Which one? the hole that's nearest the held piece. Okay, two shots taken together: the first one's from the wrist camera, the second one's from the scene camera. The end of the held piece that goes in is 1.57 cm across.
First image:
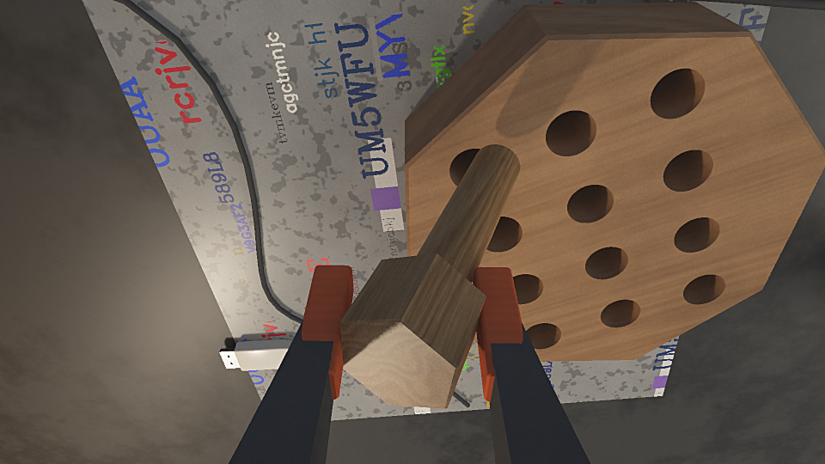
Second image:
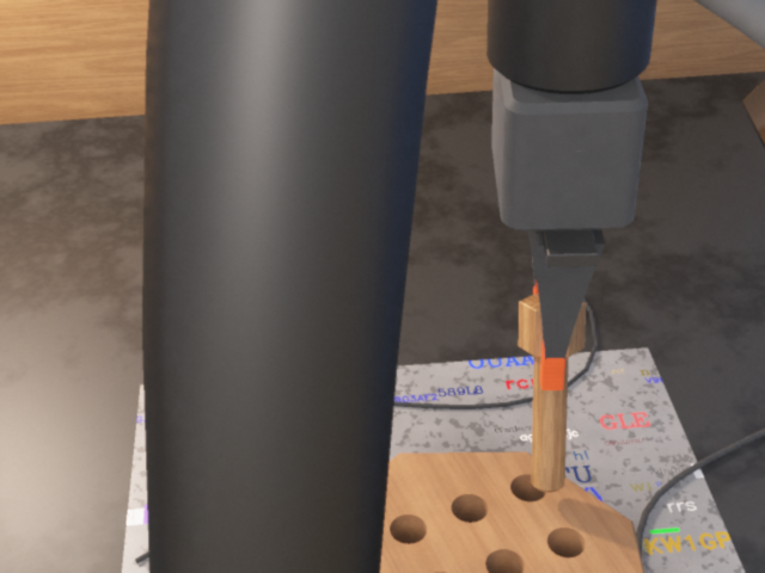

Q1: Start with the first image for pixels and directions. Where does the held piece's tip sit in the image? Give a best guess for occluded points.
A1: (498, 162)
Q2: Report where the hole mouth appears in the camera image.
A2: (473, 170)
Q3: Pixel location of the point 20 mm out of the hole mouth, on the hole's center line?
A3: (479, 200)
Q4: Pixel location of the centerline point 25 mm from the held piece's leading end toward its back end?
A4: (478, 201)
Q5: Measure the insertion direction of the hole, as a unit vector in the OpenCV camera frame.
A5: [-0.01, -0.59, 0.81]
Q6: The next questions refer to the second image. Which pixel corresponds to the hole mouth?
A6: (528, 487)
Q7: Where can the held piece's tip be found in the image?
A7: (547, 486)
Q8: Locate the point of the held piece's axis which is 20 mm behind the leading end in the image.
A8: (548, 447)
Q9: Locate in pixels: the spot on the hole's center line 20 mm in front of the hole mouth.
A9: (531, 459)
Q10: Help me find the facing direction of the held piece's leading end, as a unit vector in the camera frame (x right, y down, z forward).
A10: [0.02, 0.96, 0.29]
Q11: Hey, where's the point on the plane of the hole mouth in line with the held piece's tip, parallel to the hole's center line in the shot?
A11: (546, 499)
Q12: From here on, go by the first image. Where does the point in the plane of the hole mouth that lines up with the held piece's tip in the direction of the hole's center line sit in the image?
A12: (494, 150)
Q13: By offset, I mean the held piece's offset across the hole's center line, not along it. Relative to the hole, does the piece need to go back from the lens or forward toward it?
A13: Back from the lens, 5.4 mm.
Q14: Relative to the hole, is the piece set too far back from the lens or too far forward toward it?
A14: Too far forward toward the lens, 5.4 mm.
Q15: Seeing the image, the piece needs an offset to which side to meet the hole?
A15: The left
